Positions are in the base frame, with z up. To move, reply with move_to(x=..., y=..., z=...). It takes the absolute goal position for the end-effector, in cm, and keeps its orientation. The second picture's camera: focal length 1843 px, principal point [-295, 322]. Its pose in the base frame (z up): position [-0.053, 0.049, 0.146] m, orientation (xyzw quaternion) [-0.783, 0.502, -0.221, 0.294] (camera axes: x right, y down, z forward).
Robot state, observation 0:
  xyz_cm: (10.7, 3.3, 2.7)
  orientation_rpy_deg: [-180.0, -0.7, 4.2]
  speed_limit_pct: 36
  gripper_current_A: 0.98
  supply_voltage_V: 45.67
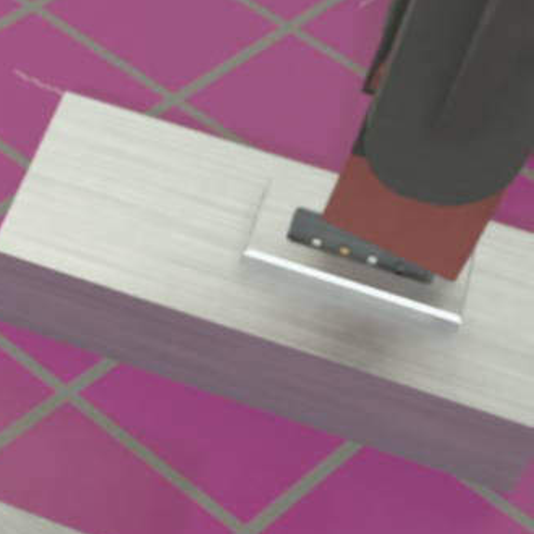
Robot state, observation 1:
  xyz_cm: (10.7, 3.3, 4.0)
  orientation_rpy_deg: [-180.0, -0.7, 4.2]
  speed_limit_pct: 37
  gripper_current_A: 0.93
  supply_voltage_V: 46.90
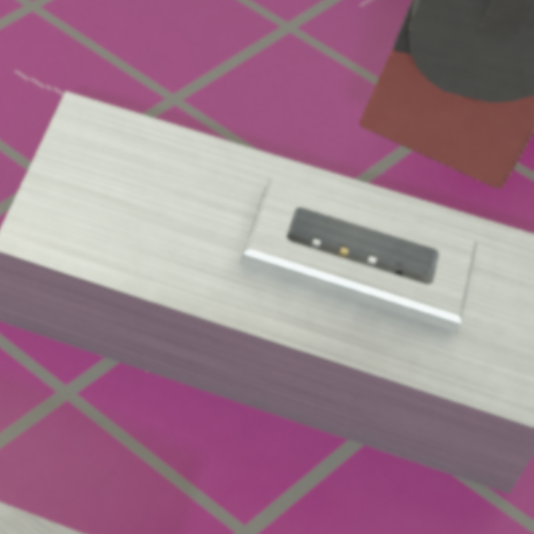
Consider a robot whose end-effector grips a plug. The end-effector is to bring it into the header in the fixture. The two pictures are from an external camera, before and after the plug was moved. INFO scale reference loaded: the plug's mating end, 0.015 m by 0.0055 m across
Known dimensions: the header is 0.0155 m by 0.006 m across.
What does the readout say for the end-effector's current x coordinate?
10.7 cm
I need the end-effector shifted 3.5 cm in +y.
move_to(x=10.7, y=6.8, z=4.0)
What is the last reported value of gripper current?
0.93 A
